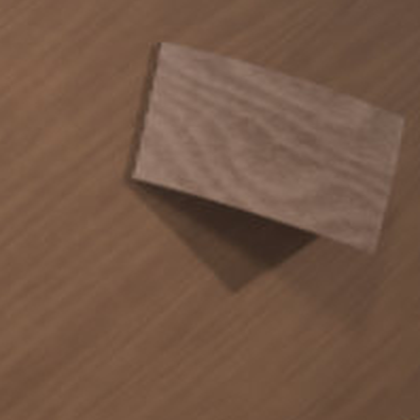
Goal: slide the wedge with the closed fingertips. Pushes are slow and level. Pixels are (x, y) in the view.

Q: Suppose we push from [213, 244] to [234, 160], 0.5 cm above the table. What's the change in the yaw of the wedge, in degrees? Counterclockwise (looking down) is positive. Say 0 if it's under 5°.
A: -26
